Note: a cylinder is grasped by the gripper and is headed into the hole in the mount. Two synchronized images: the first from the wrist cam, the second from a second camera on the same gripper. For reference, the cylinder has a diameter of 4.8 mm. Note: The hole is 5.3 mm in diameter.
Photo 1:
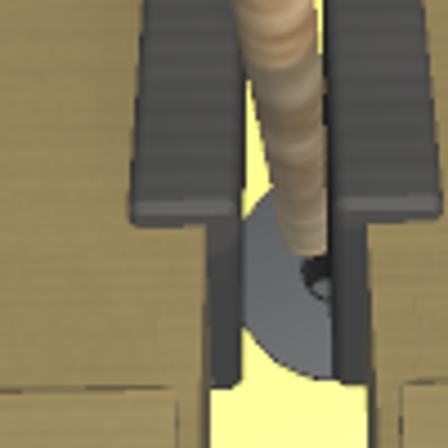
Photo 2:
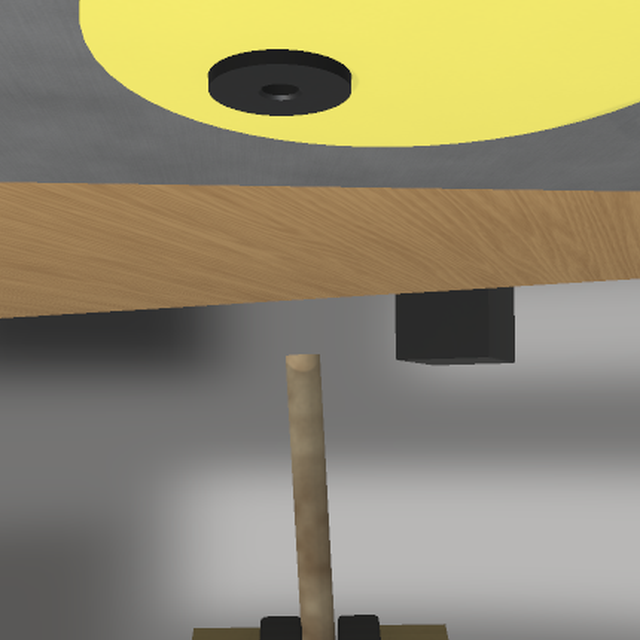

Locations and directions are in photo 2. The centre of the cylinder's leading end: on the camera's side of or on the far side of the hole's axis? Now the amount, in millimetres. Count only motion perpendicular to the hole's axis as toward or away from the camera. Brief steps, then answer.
Tip at (302, 355), hole at (280, 92)
Gap along the axis ≈ 37.0 mm
Pushed straight in, it lands at (298, 84)
Its miss has a component of 7.7 px towards the camera
Scale that way ≈ 2.64 px/mm
Offset = 7.7 / 2.64 = 2.9 mm
Answer: Camera's side, 2.9 mm
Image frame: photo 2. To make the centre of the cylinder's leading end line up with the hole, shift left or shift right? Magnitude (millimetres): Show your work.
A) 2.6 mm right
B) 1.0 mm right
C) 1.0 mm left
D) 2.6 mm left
Tip at (302, 355), hole at (280, 92)
Gap along the axis ≈ 37.0 mm
Pushed straight in, it lands at (298, 84)
Its miss has a component of 18.7 px right
Scale that way ≈ 7.22 px/mm
Offset = 18.7 / 7.22 = 2.6 mm
Answer: D
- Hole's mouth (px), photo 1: (332, 269)
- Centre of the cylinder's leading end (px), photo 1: (309, 226)
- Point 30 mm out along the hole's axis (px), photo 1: (339, 206)
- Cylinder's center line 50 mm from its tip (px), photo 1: (280, 46)
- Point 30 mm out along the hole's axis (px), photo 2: (283, 307)
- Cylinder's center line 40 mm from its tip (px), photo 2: (318, 637)
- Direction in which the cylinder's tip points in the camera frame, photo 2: [-0.05, -1.00, -0.06]
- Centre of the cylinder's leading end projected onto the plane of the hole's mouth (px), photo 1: (306, 300)
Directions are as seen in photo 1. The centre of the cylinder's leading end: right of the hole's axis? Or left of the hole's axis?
Left
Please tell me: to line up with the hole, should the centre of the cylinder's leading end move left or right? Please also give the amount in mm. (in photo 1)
Right, 2.6 mm
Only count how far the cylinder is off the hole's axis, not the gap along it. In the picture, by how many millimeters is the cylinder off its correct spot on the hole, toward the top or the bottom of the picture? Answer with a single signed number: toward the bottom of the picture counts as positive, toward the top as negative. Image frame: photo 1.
+2.9 mm
